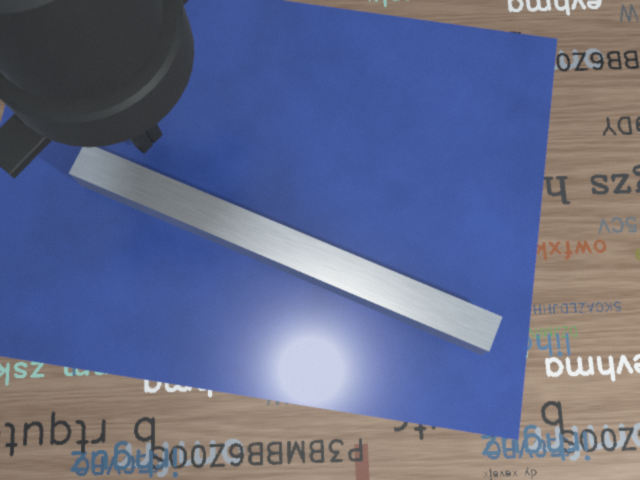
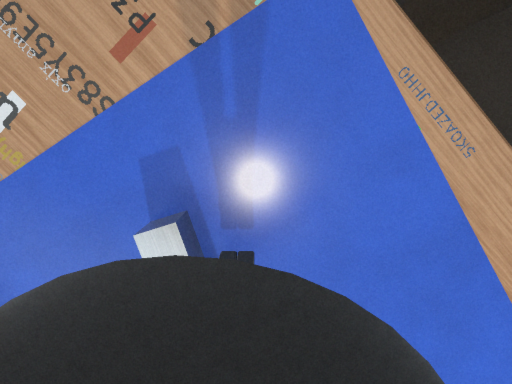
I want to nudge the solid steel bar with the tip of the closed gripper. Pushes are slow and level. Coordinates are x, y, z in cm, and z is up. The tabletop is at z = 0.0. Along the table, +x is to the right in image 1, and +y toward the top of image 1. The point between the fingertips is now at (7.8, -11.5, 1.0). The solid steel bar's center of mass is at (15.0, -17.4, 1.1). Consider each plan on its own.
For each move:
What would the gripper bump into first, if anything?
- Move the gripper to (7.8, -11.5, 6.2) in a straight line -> Nothing
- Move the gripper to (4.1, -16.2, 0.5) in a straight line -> The solid steel bar
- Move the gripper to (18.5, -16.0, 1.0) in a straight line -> Nothing
